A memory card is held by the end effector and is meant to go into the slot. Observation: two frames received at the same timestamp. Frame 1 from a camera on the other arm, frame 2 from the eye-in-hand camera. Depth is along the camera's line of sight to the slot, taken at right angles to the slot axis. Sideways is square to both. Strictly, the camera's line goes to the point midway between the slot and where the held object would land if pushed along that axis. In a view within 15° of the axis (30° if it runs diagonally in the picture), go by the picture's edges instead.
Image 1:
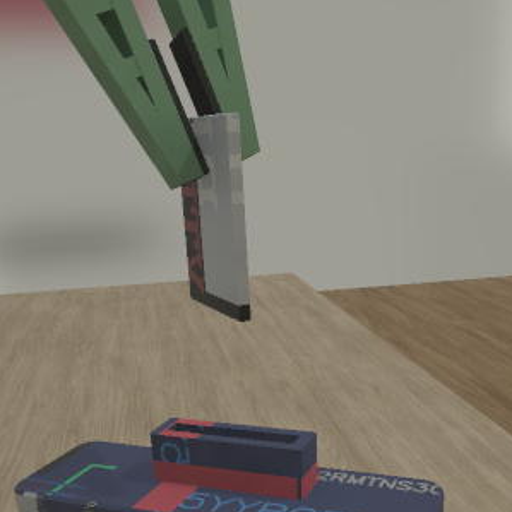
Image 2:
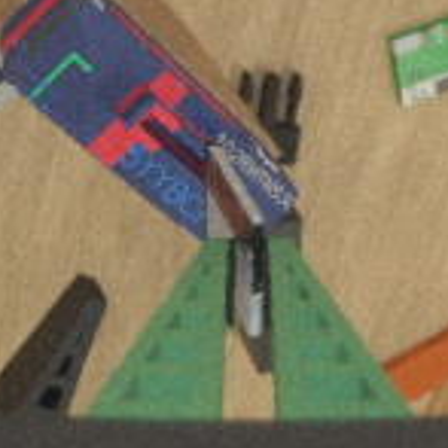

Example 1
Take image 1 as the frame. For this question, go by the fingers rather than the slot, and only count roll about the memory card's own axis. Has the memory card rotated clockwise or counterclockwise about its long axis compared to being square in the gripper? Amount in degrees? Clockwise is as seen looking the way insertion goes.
2° clockwise
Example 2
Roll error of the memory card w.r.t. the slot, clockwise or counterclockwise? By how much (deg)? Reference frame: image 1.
43° clockwise
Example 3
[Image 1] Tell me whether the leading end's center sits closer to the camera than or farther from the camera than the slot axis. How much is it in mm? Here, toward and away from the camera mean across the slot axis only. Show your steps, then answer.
Image 1: leading end at x=218, y=309, slot at x=232, y=432
Image 2: leading end at x=209, y=193, slot at x=183, y=153
Let g be the gap along the axis, d the offset away from image 1's camera, and s the offset to the right in image 1
s ≈ -0.8 mm
In image 1 it looks 22.3 mm out along the axis: 0.93 g + 0.37 d = 22.3
In image 2 it looks 9.6 mm out along the axis: 0.49 g - 0.62 d + 0.62 s = 9.6
Solving: g = 23.2 mm, d = 2.0 mm
Answer: 2.0 mm farther
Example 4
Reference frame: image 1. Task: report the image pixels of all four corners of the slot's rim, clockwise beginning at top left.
x=166, y=430, x=176, y=422, x=300, y=435, x=293, y=443
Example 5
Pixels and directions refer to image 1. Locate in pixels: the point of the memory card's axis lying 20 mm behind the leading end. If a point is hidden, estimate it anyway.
x=210, y=192
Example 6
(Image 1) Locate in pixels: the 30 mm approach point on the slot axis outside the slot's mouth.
x=220, y=272
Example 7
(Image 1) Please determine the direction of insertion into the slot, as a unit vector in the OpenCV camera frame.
[0.04, 0.93, 0.36]
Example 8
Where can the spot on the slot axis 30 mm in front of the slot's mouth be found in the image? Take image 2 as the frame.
x=218, y=219
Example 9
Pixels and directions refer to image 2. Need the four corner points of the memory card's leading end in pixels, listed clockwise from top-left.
x=204, y=140, x=214, y=139, x=213, y=243, x=203, y=244
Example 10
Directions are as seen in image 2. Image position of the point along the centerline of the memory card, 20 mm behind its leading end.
x=237, y=245
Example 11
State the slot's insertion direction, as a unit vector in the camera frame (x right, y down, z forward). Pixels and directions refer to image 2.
[-0.29, -0.40, 0.87]
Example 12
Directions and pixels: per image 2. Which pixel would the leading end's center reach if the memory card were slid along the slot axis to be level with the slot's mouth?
x=183, y=144
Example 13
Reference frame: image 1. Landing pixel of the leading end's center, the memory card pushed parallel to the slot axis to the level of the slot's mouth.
x=227, y=429
